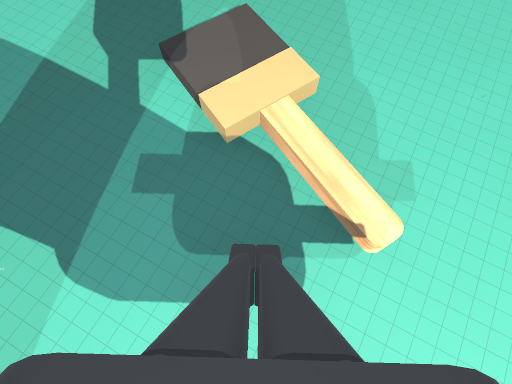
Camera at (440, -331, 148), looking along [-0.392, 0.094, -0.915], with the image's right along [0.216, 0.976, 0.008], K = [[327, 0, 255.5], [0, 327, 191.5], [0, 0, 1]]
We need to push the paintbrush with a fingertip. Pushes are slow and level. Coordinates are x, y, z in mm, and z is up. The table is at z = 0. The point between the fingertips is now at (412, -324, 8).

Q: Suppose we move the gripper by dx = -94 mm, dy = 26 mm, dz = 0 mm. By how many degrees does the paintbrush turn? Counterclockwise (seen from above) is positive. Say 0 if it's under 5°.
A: 0

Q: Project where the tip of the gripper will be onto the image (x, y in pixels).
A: (265, 85)

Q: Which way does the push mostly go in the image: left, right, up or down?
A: up

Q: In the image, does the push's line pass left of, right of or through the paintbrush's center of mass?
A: Through it

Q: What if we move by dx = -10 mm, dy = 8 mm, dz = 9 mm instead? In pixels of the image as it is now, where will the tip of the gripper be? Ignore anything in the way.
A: (268, 229)

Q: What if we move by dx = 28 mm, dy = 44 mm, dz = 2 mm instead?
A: (376, 304)

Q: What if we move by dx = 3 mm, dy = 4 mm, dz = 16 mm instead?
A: (268, 258)

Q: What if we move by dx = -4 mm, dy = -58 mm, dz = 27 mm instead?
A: (88, 270)
